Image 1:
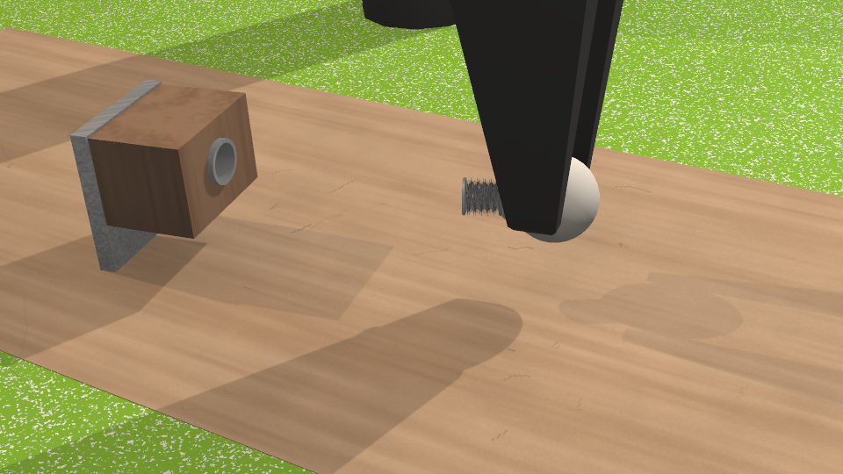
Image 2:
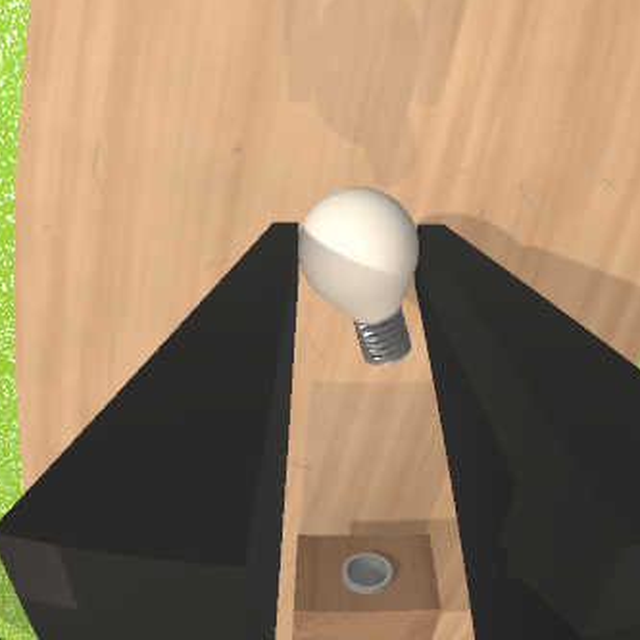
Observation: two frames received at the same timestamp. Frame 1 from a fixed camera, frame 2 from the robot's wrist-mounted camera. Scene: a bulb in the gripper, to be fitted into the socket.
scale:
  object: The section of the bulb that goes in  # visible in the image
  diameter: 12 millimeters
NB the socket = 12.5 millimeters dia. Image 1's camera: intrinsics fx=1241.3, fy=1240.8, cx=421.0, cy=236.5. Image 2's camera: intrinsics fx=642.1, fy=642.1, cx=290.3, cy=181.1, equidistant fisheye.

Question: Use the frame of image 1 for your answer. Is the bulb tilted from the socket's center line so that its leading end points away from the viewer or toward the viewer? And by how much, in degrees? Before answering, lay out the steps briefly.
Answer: If it were straight, the bulb would be seen about 72° from end-on
It's seen about 88° from end-on
Its rear end leans 88 - 72 = 16° away from the viewer, so its leading end points toward the viewer
Final answer: 16° toward
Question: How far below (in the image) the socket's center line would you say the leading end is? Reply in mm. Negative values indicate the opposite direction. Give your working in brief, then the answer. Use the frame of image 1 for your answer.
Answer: Leading end at (462, 196), socket at (225, 161)
Gap along the axis ≈ 81.1 mm
Pushed straight in, it lands at (226, 165)
Its miss has a component of 3.7 px toward the bottom of the picture
Scale that way ≈ 3.1 px/mm
Offset = 3.7 / 3.1 = 1.2 mm
Final answer: 1.2
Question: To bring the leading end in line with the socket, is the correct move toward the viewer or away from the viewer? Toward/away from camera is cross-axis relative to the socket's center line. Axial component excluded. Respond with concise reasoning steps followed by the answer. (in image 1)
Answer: Image 1: leading end at (462, 196), socket at (225, 161)
Image 2: leading end at (387, 352), socket at (367, 570)
Let g be the gap along the axis, d the offset away from image 1's camera, and s the offset downward in image 1
s ≈ 1.2 mm
In image 1 it looks 71.3 mm out along the axis: 0.87 g + 0.49 d = 71.3
In image 2 it looks -0.6 mm across the axis (right is positive): -0.92 d + 0.38 s = -0.6
Solving: g = 81.3 mm, d = 1.1 mm
Final answer: Toward
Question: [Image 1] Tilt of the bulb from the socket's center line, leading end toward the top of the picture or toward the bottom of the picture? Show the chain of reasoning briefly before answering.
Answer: Leading end at (462, 196)
30 mm back along its center line: (562, 198)
If it were straight, that would be at (559, 208)
The difference has a component of 11.0 px toward the top of the picture
At about 3.38 px/mm, that's 11.0 / 3.38 = 3.3 mm
Its rear end leans asin(3.3 / 30) = 6° that way, so its leading end points toward the bottom of the picture
Final answer: Down
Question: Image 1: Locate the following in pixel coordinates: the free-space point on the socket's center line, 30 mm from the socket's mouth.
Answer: (308, 172)
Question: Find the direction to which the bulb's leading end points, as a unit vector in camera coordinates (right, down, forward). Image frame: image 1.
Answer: [-1.00, -0.02, 0.07]
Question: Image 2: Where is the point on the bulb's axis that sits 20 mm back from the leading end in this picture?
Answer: (367, 278)
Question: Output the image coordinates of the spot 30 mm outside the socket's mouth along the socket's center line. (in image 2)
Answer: (375, 506)
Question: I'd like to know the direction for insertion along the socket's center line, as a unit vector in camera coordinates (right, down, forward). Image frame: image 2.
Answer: [0.00, 0.95, 0.30]
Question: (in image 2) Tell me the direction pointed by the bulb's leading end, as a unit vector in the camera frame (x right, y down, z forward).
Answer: [0.29, 0.93, 0.23]
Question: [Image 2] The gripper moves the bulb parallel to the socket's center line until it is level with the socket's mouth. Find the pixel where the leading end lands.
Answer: (365, 566)
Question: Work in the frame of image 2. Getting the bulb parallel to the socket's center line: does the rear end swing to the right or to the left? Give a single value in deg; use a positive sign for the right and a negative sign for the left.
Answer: 17
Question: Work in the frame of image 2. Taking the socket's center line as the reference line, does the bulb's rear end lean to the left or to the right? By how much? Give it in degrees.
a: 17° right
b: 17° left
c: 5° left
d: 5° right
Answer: b
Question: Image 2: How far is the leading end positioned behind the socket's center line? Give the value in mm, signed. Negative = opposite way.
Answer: 1.6
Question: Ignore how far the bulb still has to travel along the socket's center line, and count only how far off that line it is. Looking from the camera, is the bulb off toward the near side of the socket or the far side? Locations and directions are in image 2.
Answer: Far side
